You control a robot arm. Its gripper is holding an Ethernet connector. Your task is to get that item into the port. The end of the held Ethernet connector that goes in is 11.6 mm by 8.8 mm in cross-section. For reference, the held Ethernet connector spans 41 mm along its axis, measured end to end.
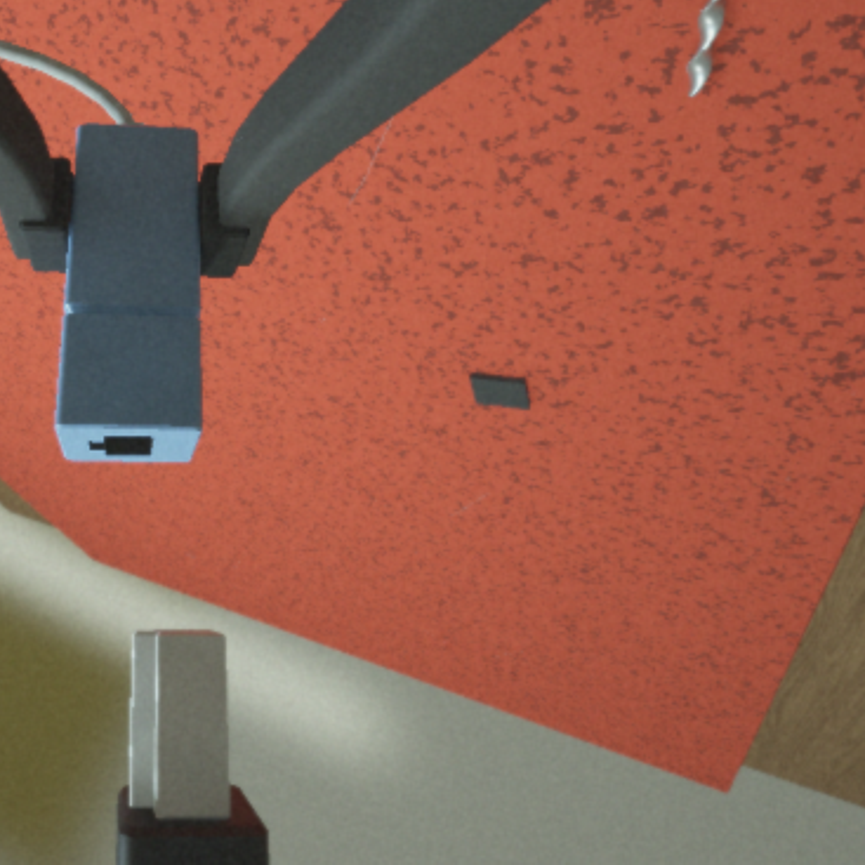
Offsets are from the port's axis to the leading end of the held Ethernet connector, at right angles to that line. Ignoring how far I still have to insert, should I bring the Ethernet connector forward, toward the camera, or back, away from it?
I should bring it back.
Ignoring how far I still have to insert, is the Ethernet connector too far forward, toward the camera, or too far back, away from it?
It's too far forward.
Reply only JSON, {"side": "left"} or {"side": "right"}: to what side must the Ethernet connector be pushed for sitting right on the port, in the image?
{"side": "left"}
